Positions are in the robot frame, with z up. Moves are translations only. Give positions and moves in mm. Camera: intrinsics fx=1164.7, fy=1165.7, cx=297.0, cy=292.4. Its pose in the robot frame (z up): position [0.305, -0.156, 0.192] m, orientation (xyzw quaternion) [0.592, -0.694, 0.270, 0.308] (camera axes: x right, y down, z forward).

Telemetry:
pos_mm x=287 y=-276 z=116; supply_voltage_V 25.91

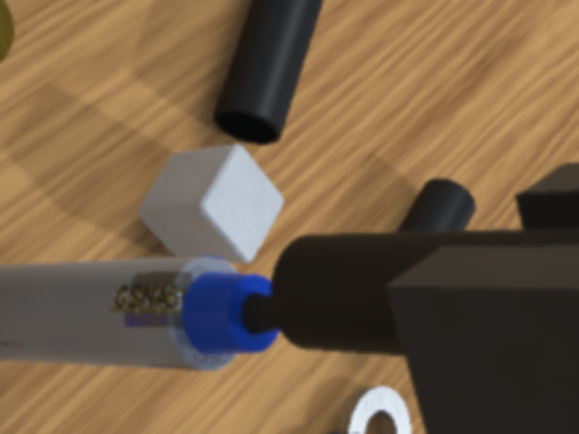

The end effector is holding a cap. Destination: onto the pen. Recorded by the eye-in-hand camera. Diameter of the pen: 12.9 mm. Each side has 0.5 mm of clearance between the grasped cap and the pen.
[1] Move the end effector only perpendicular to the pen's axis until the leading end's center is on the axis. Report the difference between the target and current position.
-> x=-3 y=-1 z=0
